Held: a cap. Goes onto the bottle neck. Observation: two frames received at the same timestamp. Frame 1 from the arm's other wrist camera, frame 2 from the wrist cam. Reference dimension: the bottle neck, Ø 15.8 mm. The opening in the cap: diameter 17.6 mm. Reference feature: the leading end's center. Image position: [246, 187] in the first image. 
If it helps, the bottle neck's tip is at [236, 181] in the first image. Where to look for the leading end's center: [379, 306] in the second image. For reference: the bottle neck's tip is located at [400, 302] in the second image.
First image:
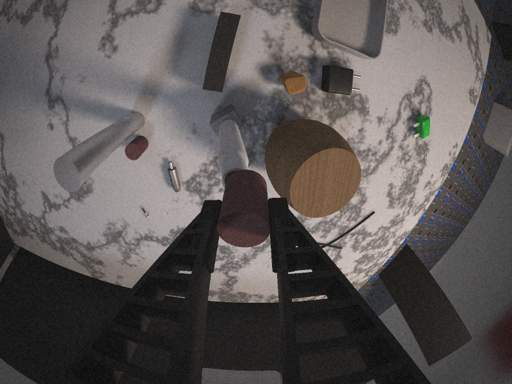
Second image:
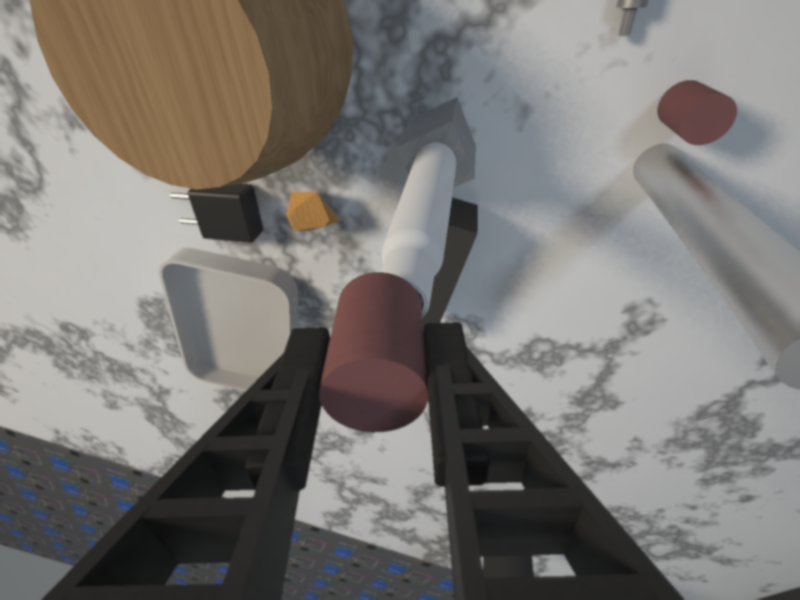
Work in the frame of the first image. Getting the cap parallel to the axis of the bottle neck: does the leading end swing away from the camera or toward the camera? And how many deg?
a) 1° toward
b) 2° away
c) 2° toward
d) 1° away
b

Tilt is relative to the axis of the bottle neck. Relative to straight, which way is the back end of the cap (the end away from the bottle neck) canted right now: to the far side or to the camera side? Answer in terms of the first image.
Far side

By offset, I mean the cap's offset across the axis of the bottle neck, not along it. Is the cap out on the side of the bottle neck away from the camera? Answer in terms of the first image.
Yes

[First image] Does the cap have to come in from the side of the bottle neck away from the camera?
Yes

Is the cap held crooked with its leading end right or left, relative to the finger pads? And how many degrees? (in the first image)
0°
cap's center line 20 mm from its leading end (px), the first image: [244, 212]
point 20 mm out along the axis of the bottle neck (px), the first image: [239, 202]
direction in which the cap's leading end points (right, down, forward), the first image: [0.00, -0.57, 0.82]
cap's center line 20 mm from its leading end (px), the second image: [376, 359]
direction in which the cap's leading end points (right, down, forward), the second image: [0.00, -0.57, 0.82]
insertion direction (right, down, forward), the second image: [0.16, -0.61, 0.78]
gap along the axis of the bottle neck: 4.7 mm
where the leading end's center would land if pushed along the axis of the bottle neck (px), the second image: [383, 296]
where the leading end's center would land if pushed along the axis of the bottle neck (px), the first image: [245, 182]

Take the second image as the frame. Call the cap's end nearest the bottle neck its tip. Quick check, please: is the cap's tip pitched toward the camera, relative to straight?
No

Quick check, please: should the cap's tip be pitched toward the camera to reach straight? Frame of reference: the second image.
Yes
